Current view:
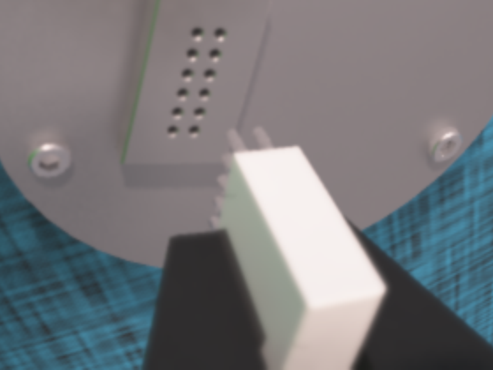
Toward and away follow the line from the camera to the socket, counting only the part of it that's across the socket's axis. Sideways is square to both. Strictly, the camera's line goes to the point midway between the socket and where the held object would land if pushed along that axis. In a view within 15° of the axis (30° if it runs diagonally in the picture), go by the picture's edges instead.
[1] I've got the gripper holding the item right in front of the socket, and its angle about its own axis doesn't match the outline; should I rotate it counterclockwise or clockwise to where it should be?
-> Rotate it 5° clockwise.
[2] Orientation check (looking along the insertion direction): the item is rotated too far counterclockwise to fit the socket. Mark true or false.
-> True
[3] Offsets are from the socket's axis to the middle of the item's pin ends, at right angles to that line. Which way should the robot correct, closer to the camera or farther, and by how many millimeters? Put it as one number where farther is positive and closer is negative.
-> -2.0 mm
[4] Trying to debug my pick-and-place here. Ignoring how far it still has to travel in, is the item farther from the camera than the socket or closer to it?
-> Farther
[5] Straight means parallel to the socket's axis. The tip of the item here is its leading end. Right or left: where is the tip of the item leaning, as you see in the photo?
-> left
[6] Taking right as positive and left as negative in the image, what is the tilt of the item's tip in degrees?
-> -2°
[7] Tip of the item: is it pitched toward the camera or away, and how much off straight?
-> Away, 3°
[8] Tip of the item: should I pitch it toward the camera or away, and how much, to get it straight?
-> Toward, 3°
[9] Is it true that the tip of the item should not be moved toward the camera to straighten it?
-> No
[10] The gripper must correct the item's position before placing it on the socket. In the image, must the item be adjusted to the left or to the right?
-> To the right
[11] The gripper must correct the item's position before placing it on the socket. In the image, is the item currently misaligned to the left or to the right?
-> To the left
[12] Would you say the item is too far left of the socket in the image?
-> Yes
